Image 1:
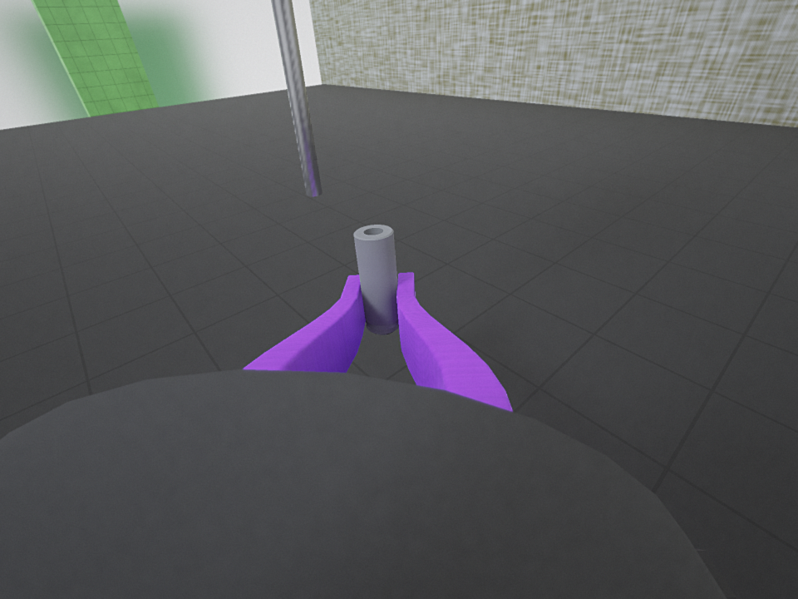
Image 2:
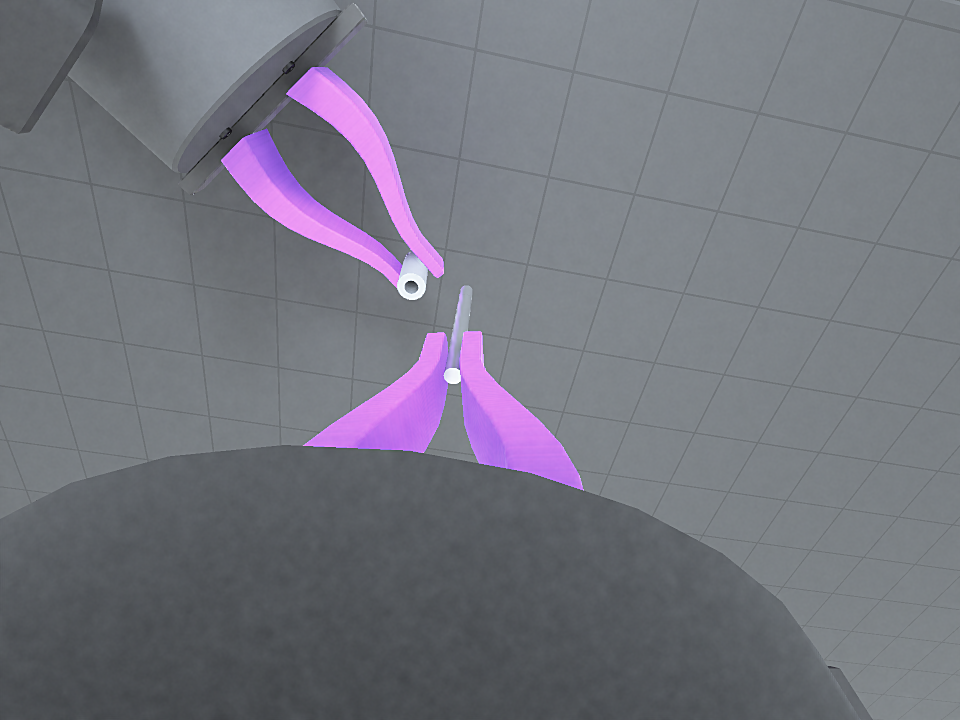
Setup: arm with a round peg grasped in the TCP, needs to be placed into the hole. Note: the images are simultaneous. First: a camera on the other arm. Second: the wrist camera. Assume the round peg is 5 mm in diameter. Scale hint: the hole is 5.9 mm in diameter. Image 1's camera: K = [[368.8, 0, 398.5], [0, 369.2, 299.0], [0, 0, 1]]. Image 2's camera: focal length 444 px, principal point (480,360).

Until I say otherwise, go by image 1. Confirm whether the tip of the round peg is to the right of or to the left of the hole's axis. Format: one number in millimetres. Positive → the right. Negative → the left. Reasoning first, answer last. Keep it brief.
Tip at (314,193), hole at (373,231)
Gap along the axis ≈ 8.7 mm
Pushed straight in, it lands at (319,220)
Its miss has a component of 51.7 px to the left
Scale that way ≈ 3.2 px/mm
Offset = 51.7 / 3.2 = 16.2 mm
Final answer: -16.2
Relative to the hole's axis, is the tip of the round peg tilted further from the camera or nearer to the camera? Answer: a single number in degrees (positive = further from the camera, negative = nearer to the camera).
5
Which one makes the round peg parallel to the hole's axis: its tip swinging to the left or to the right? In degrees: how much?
1 deg right
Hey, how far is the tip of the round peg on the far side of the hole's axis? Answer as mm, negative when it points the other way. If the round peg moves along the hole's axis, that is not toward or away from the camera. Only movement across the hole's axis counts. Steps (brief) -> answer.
Image 1: tip at (314,193), hole at (373,231)
Image 2: tip at (466,291), hole at (411,287)
Let g be the gap along the axis, d the offset away from image 1's camera, and s the offset to the right in image 1
s ≈ -16.2 mm
In image 1 it looks 13.6 mm out along the axis: 0.93 g + 0.36 d + 0.03 s = 13.6
In image 2 it looks 21.9 mm across the axis (right is positive): 0.9 d - 0.44 s = 21.9
Solving: g = 8.8 mm, d = 16.4 mm
Final answer: 16.4
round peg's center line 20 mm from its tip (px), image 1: (302,125)
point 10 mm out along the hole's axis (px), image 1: (369,198)
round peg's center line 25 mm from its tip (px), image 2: (462,314)
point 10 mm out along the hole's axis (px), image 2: (409,296)
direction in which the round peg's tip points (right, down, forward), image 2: [0.03, -0.47, 0.88]
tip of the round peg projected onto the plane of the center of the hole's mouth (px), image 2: (465,283)
